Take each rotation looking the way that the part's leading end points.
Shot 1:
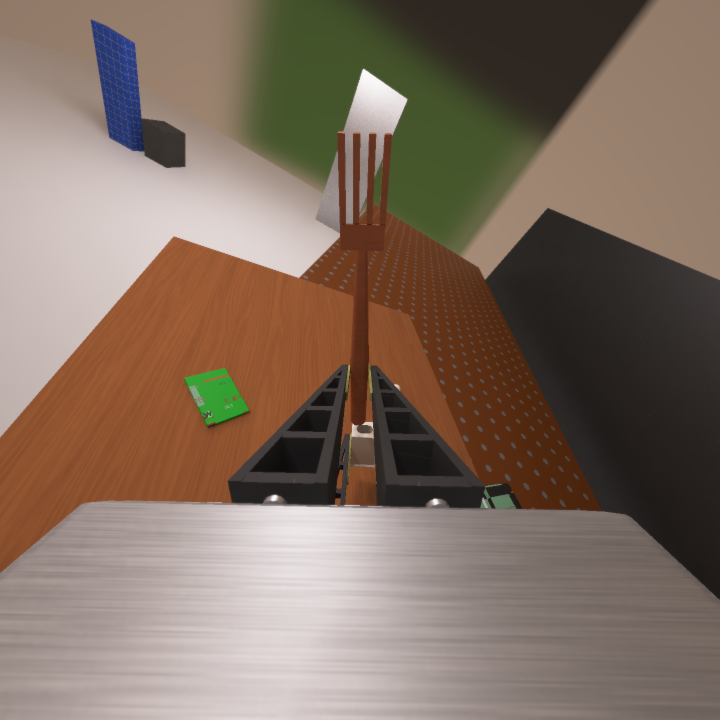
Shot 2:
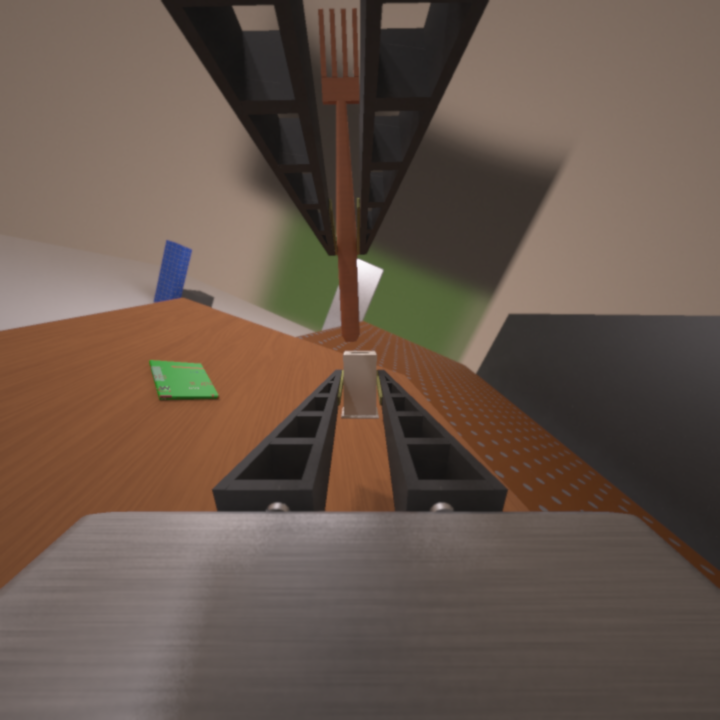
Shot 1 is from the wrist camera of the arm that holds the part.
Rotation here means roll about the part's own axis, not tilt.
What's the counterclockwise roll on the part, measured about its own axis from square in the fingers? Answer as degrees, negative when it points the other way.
0
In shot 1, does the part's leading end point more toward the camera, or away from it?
Away
